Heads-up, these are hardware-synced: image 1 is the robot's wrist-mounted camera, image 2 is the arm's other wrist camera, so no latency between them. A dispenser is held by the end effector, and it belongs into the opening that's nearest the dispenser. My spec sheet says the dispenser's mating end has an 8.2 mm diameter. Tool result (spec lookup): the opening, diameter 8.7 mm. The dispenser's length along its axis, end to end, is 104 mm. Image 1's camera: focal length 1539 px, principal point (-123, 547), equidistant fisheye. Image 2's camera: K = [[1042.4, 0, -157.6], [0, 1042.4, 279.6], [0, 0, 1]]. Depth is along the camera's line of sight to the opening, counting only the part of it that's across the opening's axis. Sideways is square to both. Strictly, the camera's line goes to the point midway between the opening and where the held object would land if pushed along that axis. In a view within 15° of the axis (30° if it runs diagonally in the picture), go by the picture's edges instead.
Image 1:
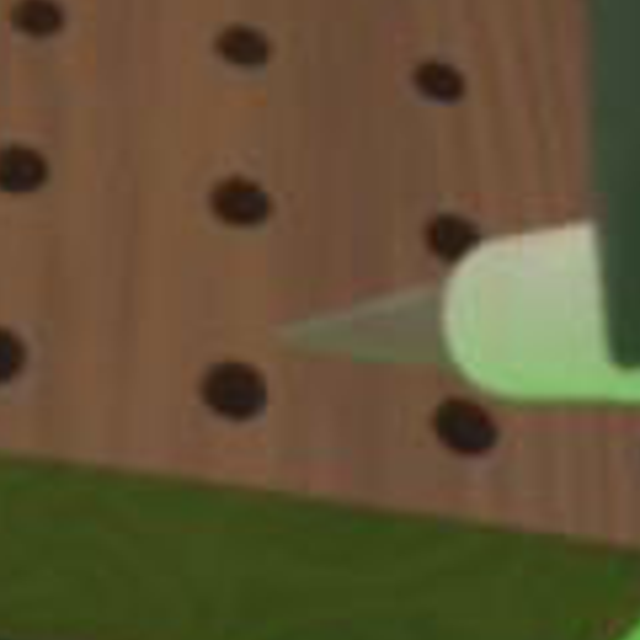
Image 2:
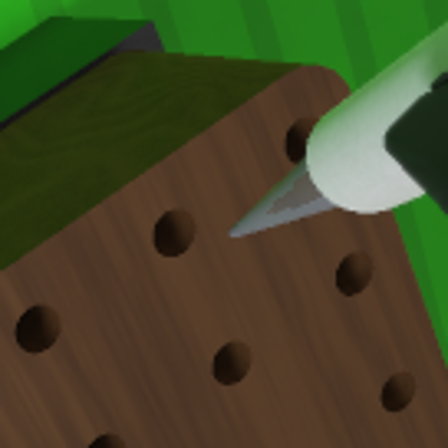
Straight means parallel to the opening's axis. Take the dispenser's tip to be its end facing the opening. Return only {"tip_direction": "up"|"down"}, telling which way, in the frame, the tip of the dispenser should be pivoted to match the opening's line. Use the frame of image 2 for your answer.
{"tip_direction": "up"}
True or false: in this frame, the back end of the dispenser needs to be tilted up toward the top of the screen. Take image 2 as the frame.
False
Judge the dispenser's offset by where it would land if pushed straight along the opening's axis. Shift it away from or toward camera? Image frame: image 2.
Away
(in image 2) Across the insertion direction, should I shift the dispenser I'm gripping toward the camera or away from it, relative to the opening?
I should shift it away from the camera.
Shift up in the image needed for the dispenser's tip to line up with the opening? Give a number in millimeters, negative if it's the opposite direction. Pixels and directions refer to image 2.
-3.2
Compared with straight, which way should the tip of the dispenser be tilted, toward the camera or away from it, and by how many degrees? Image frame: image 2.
Toward the camera, 30.1°
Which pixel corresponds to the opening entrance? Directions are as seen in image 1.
(233, 390)
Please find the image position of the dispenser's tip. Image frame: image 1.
(279, 338)
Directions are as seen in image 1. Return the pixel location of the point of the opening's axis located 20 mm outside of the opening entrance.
(270, 292)
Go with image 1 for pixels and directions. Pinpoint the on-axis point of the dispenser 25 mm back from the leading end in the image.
(370, 329)
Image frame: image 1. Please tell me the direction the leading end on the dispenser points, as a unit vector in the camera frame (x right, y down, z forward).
[-0.08, -0.10, 0.99]
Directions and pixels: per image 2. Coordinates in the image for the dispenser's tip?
(234, 232)
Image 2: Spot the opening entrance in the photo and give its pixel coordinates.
(174, 233)
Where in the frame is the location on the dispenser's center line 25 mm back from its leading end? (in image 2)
(284, 203)
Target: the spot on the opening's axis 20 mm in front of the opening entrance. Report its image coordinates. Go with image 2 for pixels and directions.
(251, 260)
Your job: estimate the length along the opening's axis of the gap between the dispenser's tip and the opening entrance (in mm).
20.3
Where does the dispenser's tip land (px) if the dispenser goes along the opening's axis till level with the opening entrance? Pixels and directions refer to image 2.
(156, 207)
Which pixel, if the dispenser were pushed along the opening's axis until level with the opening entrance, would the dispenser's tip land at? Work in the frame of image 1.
(240, 434)
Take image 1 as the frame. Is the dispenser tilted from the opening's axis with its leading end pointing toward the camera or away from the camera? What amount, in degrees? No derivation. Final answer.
27.8° away
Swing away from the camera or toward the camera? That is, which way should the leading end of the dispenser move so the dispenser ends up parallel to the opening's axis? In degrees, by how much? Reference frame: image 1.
27.8° toward
